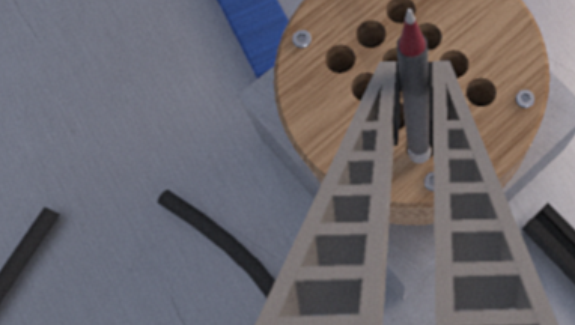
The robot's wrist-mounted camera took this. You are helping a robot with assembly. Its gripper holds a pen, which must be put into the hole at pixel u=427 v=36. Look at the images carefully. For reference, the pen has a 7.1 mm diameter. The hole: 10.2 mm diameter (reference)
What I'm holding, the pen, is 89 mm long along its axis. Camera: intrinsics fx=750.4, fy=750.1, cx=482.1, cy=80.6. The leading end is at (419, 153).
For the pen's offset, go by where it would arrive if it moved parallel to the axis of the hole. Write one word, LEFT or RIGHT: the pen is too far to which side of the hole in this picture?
LEFT
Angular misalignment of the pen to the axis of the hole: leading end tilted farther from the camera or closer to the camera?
Closer
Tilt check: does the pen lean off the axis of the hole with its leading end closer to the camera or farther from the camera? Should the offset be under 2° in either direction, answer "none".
Closer
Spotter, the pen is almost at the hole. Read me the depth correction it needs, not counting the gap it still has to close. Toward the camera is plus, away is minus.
-40.5 mm
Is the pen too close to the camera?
Yes.
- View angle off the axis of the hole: 22°
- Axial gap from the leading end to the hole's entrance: 0.15 cm
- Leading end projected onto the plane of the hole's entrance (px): (419, 154)
